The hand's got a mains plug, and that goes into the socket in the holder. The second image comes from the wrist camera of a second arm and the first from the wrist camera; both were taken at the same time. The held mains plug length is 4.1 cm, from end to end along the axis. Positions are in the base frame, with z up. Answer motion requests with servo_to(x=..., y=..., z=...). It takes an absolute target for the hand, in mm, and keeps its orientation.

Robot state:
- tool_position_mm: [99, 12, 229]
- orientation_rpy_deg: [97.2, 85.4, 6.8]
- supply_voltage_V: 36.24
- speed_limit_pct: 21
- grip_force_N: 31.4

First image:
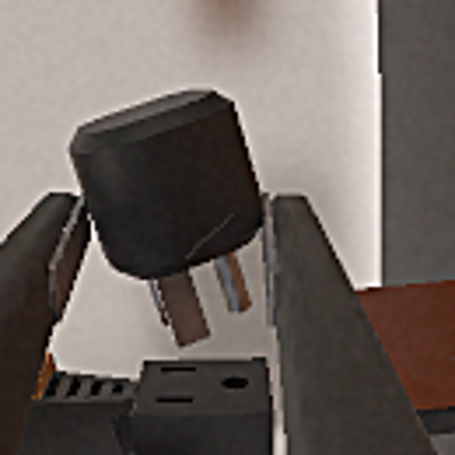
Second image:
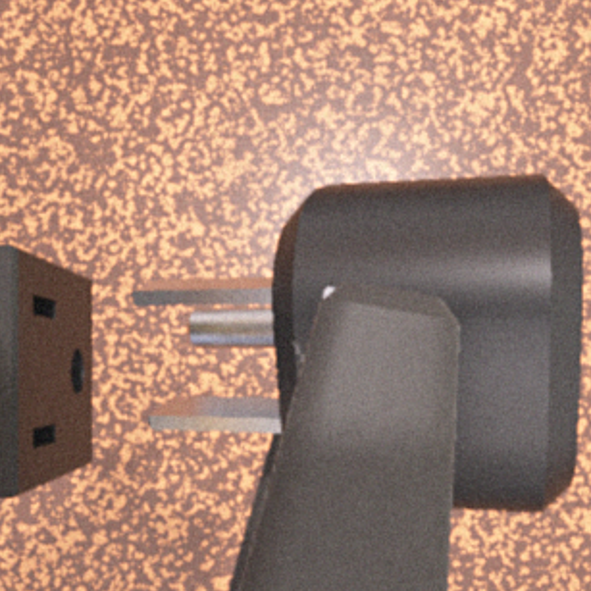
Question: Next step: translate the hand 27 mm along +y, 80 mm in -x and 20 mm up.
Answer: servo_to(x=19, y=39, z=249)

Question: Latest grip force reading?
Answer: 31.4 N
